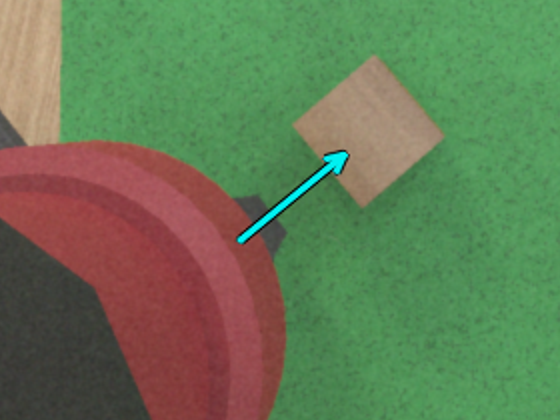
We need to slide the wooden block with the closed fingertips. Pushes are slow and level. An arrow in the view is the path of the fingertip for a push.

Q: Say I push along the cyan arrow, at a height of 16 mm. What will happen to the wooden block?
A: It slides along with almost no turn.
